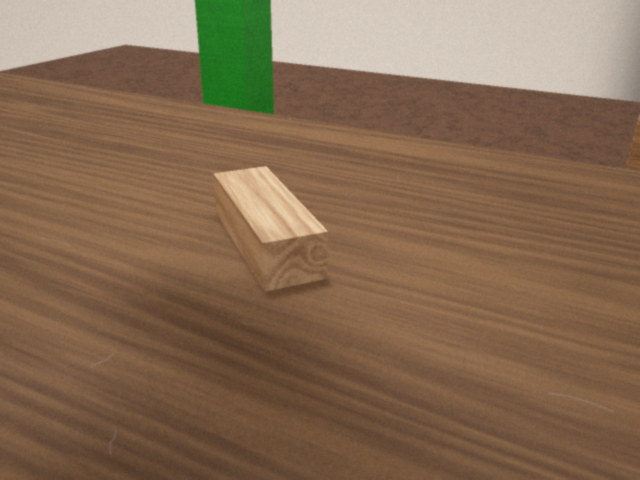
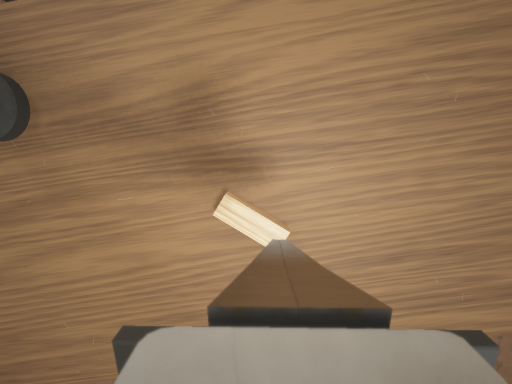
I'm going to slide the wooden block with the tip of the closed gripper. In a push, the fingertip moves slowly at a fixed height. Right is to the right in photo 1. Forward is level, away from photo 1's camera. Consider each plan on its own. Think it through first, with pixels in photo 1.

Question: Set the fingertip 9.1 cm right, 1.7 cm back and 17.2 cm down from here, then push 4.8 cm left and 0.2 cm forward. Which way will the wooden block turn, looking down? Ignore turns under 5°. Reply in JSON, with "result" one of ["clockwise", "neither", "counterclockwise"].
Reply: Center of mass: (265, 221)
Path: (363, 248) to (269, 246)
Looking along the push, its line passes 2.7 cm left of the center of mass.
Pushing on the left turns it clockwise.
Answer: {"result": "clockwise"}

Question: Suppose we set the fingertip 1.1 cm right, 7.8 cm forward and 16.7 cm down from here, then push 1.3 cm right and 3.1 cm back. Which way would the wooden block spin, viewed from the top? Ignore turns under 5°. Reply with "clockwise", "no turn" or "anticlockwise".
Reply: Center of mass: (265, 221)
Path: (231, 172) to (246, 191)
The line of the push goes through the center of mass.
That leaves almost no lever to turn it.
Answer: no turn

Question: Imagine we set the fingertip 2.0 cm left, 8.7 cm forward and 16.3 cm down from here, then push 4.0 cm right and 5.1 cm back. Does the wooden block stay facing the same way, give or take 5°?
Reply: Center of mass: (265, 221)
Path: (185, 161) to (236, 192)
The line of the push goes through the center of mass.
That leaves almost no lever to turn it.
Answer: Yes.

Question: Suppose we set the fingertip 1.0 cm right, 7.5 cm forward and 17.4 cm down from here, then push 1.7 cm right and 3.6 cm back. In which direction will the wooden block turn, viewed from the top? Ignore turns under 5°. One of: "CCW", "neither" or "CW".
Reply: Center of mass: (265, 221)
Path: (229, 184) to (249, 207)
The line of the push goes through the center of mass.
That leaves almost no lever to turn it.
Answer: neither

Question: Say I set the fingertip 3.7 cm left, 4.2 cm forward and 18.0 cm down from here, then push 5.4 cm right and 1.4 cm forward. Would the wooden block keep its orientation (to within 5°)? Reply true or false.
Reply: Center of mass: (265, 221)
Path: (146, 213) to (237, 204)
Looking along the push, its line passes 4.7 cm left of the center of mass.
Pushing on the left turns it clockwise.
Answer: false
